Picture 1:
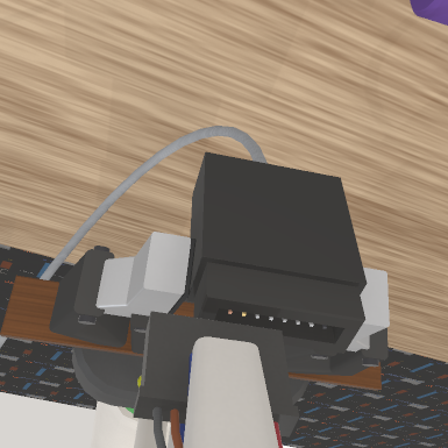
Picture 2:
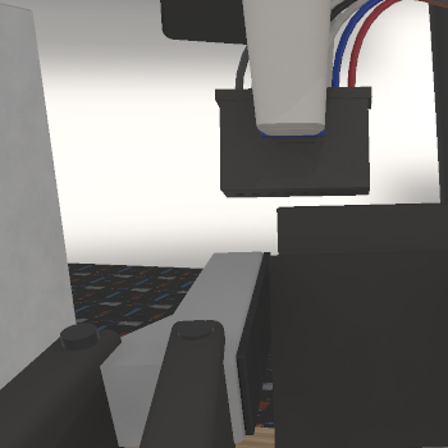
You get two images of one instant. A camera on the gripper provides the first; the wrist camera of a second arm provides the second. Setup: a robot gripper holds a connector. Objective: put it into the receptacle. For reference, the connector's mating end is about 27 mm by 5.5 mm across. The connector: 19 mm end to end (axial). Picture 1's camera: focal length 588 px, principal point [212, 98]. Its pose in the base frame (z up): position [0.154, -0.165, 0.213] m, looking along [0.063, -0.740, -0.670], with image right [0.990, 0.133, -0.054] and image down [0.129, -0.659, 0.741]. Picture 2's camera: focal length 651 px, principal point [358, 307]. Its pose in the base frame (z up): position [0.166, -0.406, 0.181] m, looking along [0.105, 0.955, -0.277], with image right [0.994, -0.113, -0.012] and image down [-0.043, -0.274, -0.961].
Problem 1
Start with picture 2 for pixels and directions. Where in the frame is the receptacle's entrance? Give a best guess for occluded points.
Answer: [372, 208]
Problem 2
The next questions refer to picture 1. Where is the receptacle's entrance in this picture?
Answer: [278, 326]
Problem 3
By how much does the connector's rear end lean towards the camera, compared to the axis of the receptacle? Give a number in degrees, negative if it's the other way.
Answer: +5.9
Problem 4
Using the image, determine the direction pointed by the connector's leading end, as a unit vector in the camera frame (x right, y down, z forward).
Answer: [-0.02, -0.48, 0.88]
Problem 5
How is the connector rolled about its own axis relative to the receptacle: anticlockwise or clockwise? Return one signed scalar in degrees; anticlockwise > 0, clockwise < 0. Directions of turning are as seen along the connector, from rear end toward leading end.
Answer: +0.1
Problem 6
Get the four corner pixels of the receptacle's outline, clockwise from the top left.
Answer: [218, 308], [344, 328], [335, 343], [212, 325]
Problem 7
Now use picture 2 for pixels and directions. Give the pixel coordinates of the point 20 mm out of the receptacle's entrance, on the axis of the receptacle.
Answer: [369, 98]
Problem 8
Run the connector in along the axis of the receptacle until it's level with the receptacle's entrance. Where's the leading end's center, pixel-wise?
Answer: [297, 210]
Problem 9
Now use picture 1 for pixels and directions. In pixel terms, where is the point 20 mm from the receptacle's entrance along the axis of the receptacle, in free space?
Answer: [287, 423]
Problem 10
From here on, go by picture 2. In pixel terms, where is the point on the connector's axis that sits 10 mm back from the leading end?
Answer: [295, 140]
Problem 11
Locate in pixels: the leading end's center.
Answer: [296, 193]
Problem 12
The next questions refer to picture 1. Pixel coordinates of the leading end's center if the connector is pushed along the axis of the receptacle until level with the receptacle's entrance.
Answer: [214, 316]
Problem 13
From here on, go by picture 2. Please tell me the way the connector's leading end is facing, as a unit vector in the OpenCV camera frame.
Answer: [0.02, 1.00, -0.06]
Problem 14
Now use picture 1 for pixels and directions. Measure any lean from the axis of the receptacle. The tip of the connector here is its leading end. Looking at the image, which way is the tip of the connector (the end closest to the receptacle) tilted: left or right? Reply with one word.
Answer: left
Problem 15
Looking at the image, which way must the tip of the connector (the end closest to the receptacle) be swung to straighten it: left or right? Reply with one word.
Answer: right
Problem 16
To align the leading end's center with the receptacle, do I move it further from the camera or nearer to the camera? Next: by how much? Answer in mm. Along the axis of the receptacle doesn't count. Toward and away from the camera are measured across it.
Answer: Further, 4.2 mm
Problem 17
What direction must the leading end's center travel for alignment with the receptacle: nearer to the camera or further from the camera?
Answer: Further
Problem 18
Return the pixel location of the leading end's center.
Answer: [214, 329]
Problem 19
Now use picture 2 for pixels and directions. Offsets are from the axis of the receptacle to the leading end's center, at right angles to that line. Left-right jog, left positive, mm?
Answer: -14.0 mm
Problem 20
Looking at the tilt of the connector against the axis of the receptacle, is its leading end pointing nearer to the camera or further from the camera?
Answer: Nearer
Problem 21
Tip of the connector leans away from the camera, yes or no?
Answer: No
